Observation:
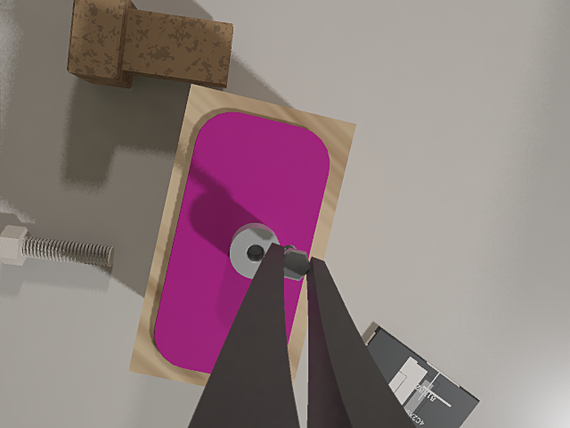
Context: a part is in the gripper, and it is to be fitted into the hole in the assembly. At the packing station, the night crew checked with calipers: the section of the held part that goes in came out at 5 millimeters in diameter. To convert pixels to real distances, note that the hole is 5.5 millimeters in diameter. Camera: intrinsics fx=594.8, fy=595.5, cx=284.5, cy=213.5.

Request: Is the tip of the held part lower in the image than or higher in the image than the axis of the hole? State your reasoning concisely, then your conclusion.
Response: Leading end at (289, 252), hole at (255, 253)
Gap along the axis ≈ 6.8 mm
Pushed straight in, it lands at (287, 249)
Its miss has a component of 4.0 px toward the top of the picture
Scale that way ≈ 3.15 px/mm
Offset = 4.0 / 3.15 = 1.3 mm
Answer: Higher
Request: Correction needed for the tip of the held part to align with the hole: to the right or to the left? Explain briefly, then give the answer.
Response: Leading end at (289, 252), hole at (255, 253)
Gap along the axis ≈ 6.8 mm
Pushed straight in, it lands at (287, 249)
Its miss has a component of 32.1 px to the right
Scale that way ≈ 3.17 px/mm
Offset = 32.1 / 3.17 = 10.1 mm
Answer: Left
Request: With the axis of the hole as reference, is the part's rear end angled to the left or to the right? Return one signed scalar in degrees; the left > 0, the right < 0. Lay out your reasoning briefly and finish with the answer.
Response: Leading end at (289, 252)
20 mm back along its center line: (294, 263)
If it were straight, that would be at (294, 263)
The difference has a component of 0.6 px to the left
At about 3.68 px/mm, that's 0.6 / 3.68 = 0.2 mm
Its rear end leans asin(0.2 / 20) = 1° that way, so its leading end points to the right
Answer: 1
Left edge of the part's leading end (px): (281, 252)
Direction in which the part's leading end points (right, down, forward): [-0.06, -0.09, 0.99]
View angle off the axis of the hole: 9 degrees
